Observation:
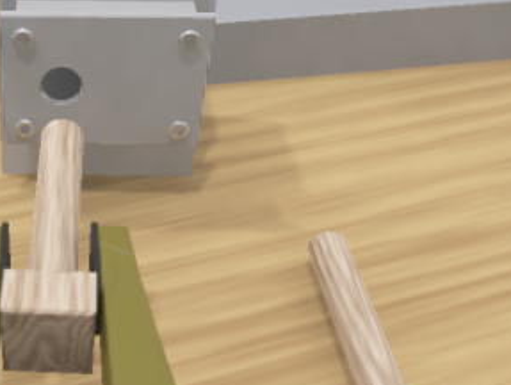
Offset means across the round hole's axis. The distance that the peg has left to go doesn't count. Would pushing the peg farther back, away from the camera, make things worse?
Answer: No
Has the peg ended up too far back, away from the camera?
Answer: No
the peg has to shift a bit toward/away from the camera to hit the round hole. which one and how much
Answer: away, 1.4 mm
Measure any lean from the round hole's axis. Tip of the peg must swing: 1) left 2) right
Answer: 1
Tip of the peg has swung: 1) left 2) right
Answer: 2
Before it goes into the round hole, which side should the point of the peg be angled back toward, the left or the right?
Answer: It should be angled back toward the left.
